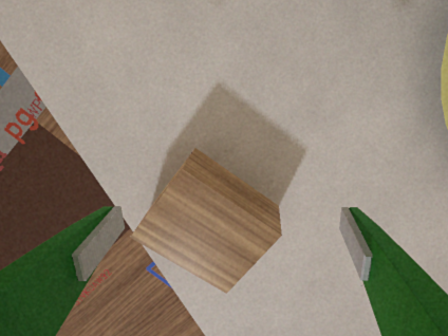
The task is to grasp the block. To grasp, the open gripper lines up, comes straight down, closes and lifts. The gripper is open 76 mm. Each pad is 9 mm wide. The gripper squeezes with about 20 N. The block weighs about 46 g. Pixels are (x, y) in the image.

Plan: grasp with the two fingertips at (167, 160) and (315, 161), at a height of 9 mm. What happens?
It slips out of the fingers as they lift.
